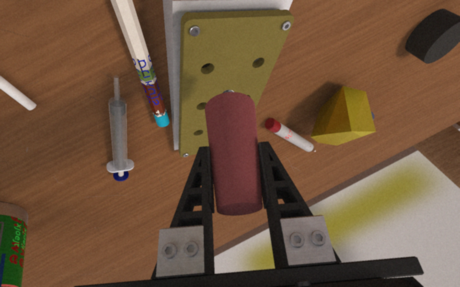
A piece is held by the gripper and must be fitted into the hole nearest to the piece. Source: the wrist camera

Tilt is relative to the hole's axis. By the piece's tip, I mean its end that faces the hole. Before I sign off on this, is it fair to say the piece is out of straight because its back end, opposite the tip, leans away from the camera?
No
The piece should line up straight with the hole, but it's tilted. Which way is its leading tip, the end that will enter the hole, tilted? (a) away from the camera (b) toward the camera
a
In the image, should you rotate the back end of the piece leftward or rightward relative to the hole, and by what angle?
Rightward, 15°
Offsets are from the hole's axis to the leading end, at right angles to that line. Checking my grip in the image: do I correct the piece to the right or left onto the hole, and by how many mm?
Left, 5.1 mm
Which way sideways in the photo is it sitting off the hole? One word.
right
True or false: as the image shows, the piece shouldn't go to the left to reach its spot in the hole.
False
